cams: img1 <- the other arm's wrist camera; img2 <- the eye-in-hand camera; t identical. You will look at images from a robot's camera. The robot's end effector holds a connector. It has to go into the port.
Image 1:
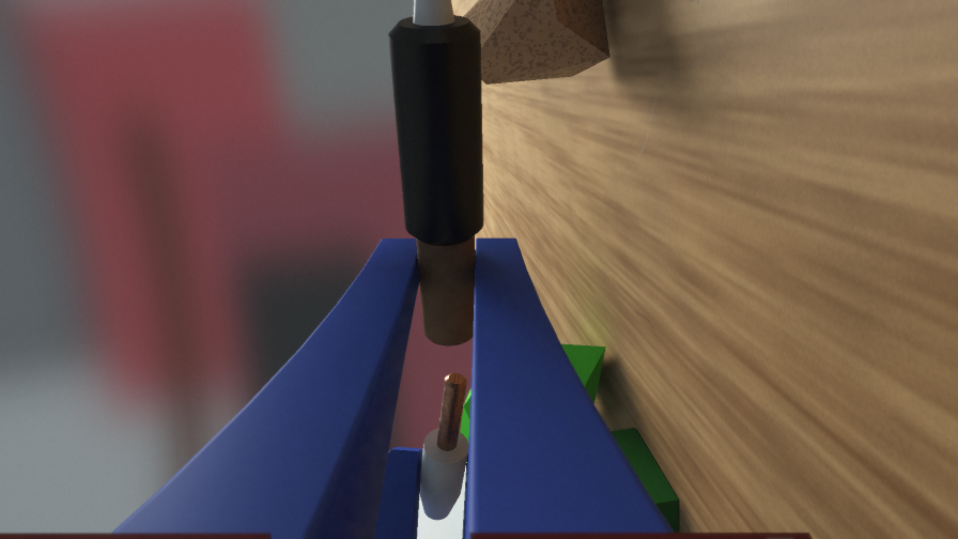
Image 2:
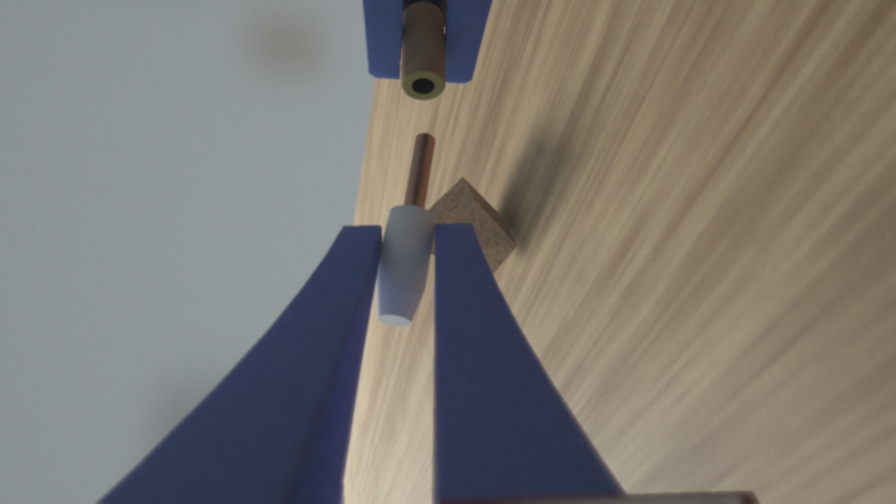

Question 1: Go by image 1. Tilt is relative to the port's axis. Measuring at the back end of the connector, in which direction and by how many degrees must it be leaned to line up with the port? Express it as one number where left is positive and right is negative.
-8°
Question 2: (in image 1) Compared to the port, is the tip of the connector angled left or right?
Right.
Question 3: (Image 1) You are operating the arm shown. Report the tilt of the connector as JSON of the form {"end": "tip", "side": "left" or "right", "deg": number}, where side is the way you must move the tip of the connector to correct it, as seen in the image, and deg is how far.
{"end": "tip", "side": "left", "deg": 8}
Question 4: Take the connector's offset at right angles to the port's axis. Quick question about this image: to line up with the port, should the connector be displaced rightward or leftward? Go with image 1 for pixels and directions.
It should be displaced leftward.
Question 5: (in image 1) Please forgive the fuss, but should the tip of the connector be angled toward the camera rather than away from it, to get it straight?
No
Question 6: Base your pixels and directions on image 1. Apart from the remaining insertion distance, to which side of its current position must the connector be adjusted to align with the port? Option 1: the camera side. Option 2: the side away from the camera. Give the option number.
1
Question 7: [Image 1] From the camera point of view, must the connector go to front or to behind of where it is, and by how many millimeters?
To front, 1.2 mm
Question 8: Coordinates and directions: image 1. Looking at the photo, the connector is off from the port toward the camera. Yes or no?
No
